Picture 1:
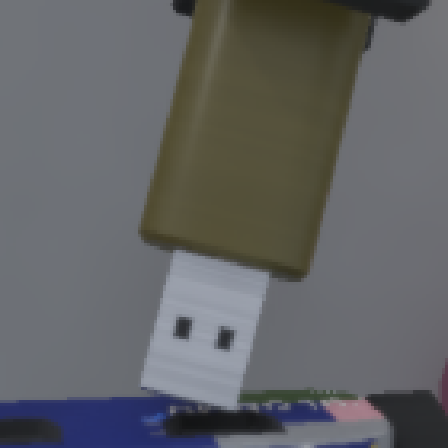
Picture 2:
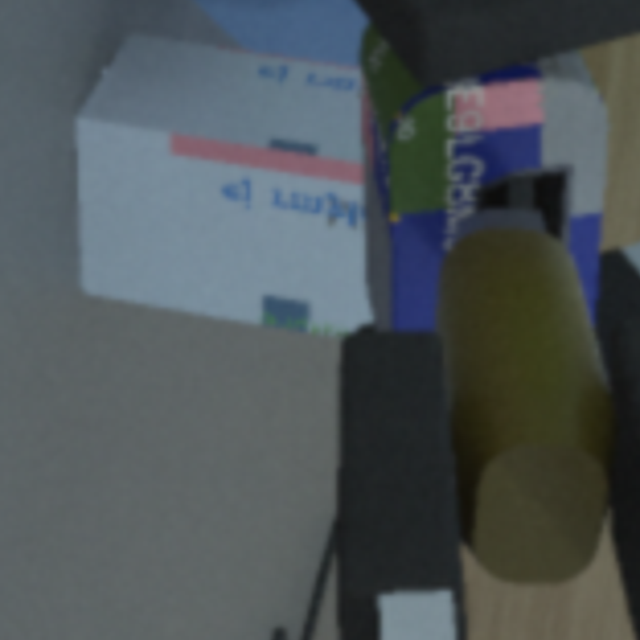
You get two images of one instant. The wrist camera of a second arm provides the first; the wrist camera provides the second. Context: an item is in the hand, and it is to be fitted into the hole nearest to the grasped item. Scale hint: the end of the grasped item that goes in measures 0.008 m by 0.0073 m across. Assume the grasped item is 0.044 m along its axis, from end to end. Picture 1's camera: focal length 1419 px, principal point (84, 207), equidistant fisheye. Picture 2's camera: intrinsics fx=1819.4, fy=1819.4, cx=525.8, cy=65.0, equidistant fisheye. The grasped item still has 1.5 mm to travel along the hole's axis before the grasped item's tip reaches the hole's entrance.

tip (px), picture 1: (185, 399)
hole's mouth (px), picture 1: (220, 423)
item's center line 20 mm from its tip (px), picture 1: (244, 169)
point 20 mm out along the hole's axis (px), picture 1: (217, 179)
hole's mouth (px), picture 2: (522, 212)
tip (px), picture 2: (494, 249)
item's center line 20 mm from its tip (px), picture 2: (511, 352)
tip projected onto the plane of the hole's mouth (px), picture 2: (490, 239)
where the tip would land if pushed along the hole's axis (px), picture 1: (185, 416)
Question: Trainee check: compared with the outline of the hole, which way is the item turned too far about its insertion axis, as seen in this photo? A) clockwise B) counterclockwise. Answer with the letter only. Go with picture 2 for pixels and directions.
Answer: A
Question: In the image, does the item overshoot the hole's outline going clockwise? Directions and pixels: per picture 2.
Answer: Yes.
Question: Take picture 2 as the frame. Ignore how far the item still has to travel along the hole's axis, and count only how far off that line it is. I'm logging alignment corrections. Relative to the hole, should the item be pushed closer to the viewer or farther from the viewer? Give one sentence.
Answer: It should be pushed closer to the viewer.
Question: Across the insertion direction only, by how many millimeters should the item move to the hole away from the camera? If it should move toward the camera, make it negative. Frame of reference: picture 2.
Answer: -1.7 mm
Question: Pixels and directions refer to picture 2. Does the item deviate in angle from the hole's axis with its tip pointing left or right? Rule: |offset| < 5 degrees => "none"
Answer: none
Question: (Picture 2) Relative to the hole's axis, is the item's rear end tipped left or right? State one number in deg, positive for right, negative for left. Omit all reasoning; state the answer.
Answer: -4
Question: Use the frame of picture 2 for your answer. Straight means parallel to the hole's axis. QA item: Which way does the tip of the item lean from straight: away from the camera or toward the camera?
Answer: The tip leans 19° away from the camera.
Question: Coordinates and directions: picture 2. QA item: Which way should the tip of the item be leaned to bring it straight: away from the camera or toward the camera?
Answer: The tip should be leaned 19° toward the camera.
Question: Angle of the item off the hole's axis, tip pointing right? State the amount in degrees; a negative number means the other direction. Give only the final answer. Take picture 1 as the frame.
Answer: -15
